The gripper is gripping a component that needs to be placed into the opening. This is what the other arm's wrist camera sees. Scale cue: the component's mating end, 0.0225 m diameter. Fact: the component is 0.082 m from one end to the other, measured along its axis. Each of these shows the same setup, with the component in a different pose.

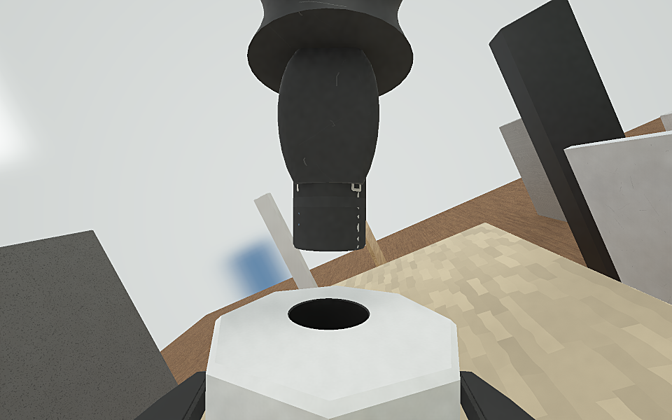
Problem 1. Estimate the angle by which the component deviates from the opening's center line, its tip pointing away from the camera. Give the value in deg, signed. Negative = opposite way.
0.0
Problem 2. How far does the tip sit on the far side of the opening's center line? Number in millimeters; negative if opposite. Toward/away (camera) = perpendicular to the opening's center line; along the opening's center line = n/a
0.0
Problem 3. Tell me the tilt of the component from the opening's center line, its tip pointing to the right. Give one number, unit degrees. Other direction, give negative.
0.0
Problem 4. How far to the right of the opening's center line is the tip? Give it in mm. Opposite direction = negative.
0.0
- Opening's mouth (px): [328, 311]
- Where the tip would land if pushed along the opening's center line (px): [328, 311]

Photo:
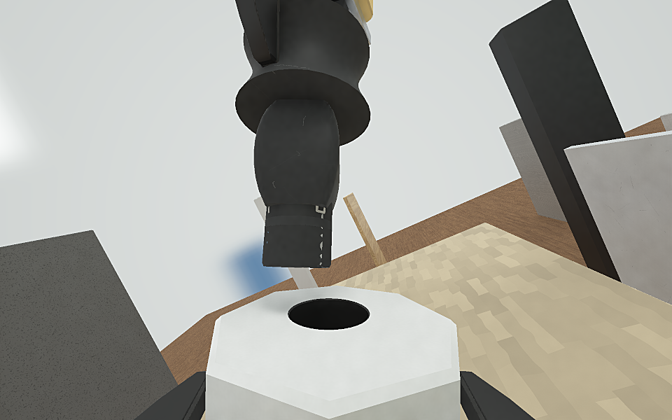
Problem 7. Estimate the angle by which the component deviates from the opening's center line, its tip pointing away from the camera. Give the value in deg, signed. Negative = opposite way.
-12.9
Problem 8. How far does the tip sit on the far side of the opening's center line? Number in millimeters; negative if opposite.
+5.5
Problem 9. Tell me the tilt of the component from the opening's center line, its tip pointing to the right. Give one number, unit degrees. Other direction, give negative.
-1.8
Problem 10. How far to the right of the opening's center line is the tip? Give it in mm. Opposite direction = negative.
-10.3
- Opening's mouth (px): [328, 311]
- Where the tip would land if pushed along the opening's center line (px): [296, 306]

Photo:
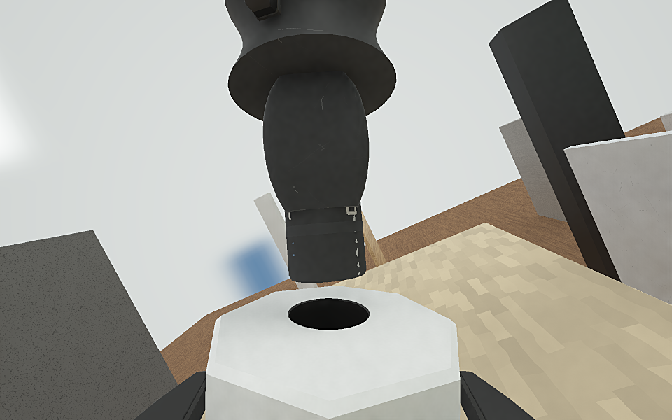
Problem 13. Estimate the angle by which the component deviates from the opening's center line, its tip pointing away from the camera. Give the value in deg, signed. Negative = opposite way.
-4.4
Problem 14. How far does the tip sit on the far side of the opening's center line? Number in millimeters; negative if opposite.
-5.1
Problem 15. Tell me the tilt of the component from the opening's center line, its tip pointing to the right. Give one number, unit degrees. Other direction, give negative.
+4.9
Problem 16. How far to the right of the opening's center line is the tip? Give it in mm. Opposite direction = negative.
-0.3
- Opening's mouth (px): [328, 311]
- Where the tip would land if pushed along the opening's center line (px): [327, 318]

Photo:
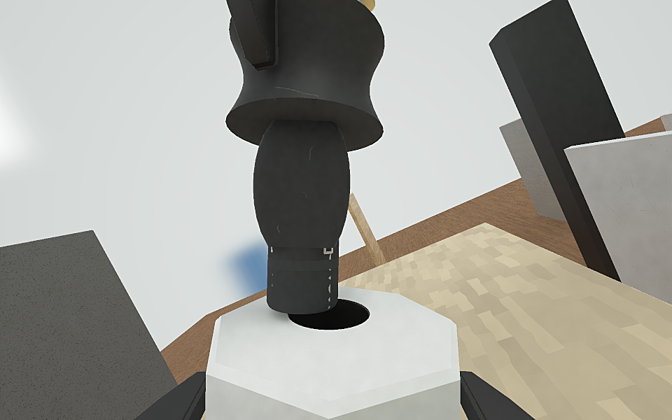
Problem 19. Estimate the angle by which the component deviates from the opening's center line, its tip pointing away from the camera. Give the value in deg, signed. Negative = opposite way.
-2.0
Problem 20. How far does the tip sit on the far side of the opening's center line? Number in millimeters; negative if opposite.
+2.9
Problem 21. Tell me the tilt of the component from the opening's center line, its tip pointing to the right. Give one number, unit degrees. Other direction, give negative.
-1.0
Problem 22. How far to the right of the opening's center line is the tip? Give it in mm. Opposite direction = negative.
-8.3
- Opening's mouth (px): [328, 311]
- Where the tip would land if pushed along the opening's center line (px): [302, 308]

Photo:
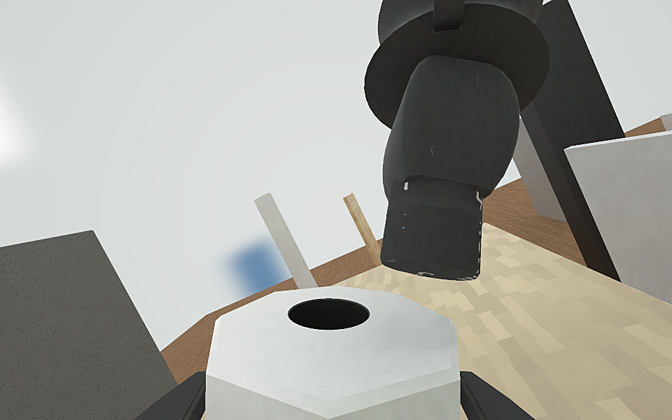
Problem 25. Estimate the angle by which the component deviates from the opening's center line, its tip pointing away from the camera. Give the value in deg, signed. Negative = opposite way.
-19.4
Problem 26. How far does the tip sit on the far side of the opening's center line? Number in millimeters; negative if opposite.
-14.6
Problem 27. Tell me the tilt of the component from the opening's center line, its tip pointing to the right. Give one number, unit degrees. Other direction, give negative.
-9.0
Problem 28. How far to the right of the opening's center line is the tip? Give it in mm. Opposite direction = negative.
+25.9
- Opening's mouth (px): [328, 311]
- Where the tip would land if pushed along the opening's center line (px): [425, 341]

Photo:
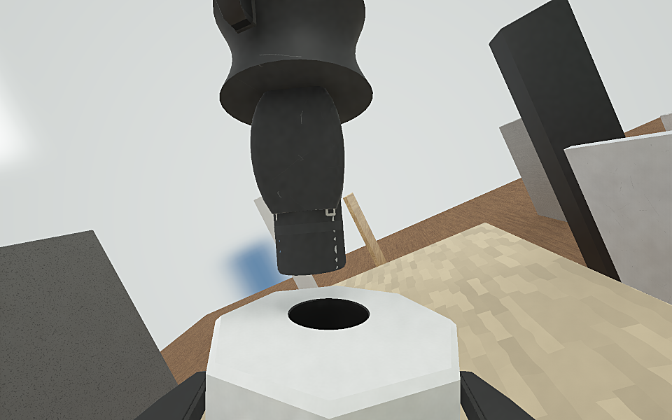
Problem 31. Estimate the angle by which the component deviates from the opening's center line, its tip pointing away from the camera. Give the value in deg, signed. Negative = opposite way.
-1.9
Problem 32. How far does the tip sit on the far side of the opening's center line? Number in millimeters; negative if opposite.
+5.2
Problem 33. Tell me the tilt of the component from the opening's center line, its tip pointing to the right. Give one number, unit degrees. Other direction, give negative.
+5.2
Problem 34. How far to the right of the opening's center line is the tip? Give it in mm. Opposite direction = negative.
-5.3
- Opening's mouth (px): [328, 311]
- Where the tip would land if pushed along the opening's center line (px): [312, 305]

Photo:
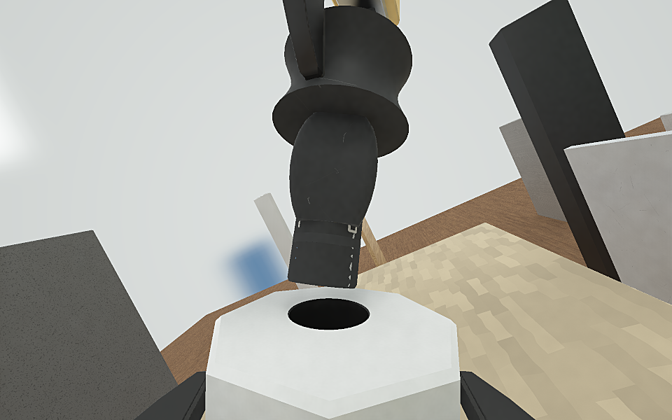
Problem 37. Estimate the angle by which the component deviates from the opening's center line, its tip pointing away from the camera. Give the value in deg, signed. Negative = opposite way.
-12.6
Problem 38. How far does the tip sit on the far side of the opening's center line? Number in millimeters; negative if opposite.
+3.0
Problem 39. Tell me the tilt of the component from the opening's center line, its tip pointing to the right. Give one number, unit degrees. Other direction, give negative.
-6.3
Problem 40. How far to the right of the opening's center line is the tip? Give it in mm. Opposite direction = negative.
-2.3
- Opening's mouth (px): [328, 311]
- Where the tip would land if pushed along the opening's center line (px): [321, 308]

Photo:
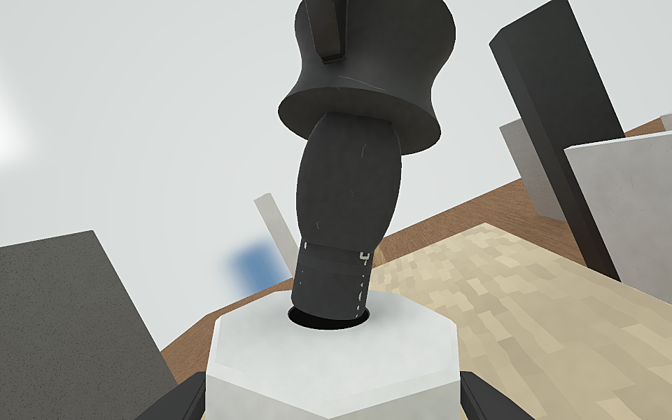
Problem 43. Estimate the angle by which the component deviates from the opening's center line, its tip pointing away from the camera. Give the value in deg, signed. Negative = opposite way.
-2.7
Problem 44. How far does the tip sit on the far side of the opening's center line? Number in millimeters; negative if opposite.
-2.1
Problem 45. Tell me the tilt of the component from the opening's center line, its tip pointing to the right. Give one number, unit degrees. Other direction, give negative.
-9.4
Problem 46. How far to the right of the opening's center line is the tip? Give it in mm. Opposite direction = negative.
-0.5
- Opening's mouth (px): [328, 311]
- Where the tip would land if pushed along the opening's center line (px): [327, 314]
